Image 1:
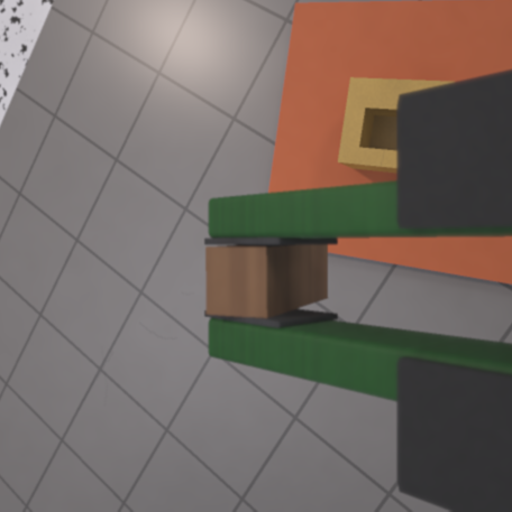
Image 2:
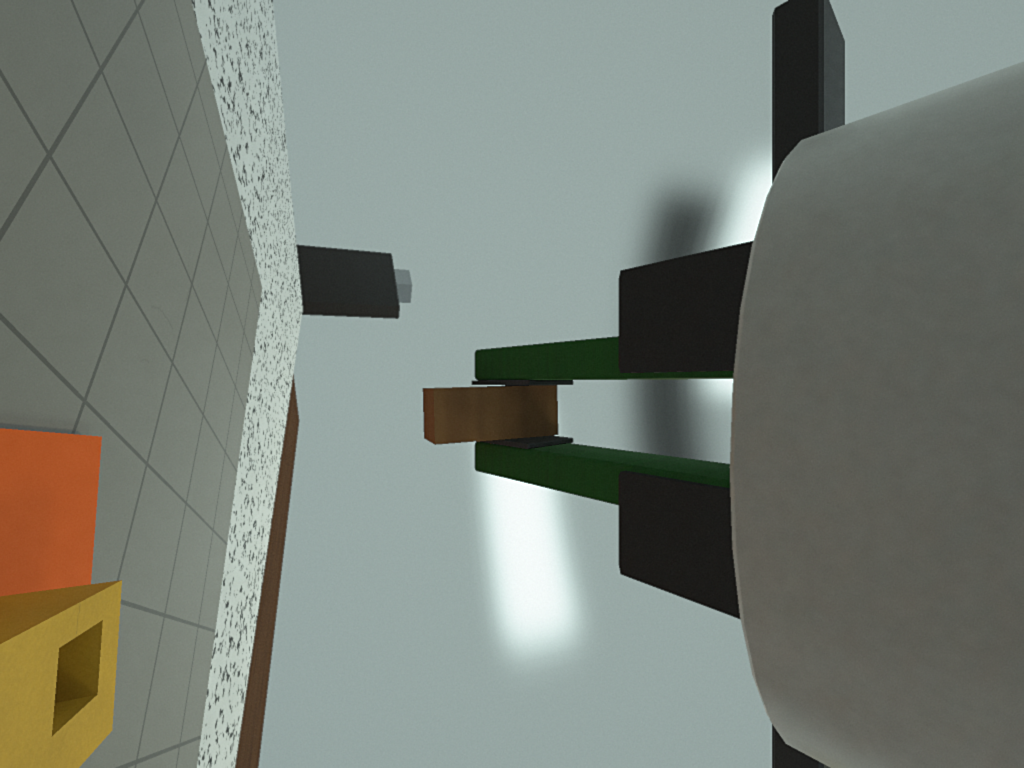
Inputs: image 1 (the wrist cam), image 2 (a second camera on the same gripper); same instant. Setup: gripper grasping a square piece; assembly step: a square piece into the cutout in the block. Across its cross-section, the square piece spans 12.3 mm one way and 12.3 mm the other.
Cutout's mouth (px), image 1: [381, 128]
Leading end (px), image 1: [302, 270]
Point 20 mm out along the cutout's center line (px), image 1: [367, 116]
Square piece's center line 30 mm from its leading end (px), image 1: [237, 281]
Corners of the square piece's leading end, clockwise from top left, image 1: [277, 242], [327, 242], [328, 298], [277, 296]
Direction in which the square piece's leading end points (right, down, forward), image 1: [0.46, -0.02, 0.89]
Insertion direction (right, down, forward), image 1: [0.41, -0.01, 0.91]
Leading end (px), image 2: [428, 414]
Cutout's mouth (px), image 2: [79, 672]
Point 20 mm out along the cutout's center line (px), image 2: [215, 647]
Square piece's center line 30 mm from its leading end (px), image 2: [544, 408]
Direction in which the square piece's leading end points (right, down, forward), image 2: [-0.92, 0.02, -0.38]
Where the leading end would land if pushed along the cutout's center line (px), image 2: [93, 426]
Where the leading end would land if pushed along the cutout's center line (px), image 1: [366, 260]

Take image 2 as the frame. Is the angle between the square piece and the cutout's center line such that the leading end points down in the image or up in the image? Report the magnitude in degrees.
Down, 1.6°

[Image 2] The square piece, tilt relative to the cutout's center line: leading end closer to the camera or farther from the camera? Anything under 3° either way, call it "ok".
ok

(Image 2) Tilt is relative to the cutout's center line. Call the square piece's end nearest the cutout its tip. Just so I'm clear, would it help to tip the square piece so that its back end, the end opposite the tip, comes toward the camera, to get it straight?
Yes

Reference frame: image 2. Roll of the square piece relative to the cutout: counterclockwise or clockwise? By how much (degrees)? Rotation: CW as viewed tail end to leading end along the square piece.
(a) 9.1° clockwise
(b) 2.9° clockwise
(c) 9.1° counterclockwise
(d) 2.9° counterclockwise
c

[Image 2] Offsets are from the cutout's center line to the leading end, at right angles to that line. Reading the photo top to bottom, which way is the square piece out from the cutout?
Toward the top

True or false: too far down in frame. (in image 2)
False

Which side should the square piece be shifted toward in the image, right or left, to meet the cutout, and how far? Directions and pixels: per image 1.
Right, 5 mm

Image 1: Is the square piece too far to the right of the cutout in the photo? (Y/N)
N
